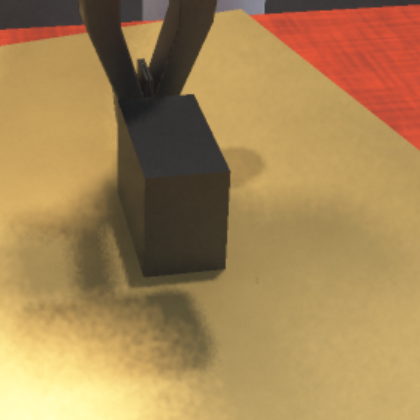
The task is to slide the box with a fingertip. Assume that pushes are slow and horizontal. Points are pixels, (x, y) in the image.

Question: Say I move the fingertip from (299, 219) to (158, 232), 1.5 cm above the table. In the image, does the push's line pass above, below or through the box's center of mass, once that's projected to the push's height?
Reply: Below it

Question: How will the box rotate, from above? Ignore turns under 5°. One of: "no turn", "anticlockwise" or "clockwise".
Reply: clockwise
